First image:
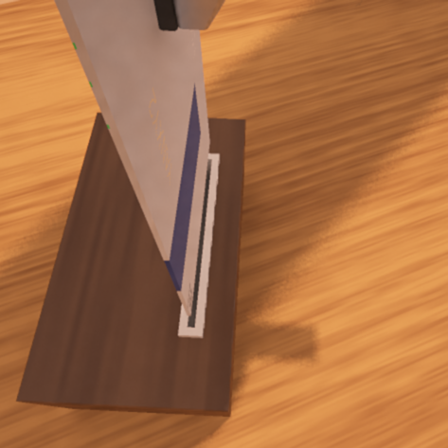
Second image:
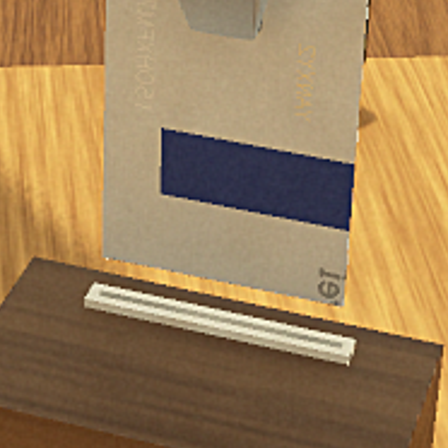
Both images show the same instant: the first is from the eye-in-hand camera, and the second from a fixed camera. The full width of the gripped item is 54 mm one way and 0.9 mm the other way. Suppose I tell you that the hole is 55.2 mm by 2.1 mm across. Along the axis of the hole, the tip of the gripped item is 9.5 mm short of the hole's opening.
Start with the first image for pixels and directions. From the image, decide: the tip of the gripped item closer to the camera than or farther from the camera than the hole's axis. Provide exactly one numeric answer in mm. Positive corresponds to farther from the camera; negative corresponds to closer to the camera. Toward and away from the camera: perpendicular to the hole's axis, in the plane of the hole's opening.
-0.1

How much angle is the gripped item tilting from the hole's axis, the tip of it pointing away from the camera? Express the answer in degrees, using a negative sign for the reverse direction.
-0.3

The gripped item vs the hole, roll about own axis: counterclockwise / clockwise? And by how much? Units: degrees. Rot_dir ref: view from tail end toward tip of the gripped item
0.0°
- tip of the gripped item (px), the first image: (199, 219)
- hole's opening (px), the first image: (200, 234)
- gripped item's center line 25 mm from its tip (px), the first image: (190, 165)
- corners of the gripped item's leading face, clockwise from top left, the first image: (206, 145), (209, 145), (191, 310), (187, 310)
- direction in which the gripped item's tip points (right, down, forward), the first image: [-0.02, 0.46, 0.89]
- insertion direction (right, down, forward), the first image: [-0.02, 0.45, 0.89]
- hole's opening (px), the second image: (218, 318)
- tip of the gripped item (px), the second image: (221, 281)
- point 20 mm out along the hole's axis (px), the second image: (222, 241)
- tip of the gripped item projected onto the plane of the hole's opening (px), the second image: (219, 317)
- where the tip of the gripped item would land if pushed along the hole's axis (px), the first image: (202, 234)
